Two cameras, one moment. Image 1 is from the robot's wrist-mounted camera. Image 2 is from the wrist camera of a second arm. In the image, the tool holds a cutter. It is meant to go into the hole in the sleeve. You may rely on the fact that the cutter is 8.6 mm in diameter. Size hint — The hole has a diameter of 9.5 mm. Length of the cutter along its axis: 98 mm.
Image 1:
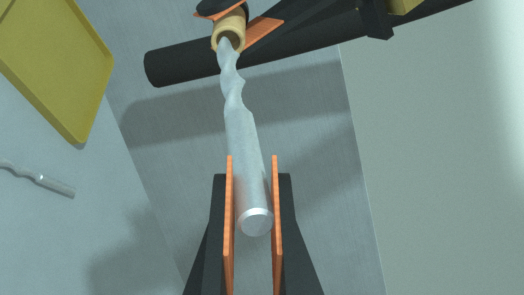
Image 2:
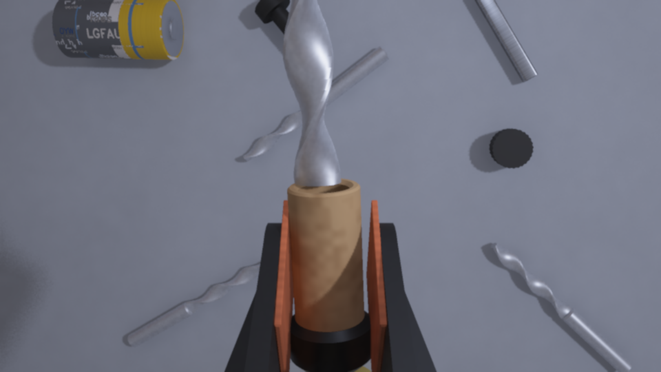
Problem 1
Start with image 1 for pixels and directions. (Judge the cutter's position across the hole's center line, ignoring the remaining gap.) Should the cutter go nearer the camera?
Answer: Yes
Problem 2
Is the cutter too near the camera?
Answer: No
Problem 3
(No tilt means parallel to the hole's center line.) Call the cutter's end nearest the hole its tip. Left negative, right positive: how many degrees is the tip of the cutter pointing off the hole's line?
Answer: -6°
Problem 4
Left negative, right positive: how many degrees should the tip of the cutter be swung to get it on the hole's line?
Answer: 6°
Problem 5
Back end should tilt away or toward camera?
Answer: away
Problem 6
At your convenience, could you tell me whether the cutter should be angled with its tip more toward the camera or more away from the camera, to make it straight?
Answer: Toward
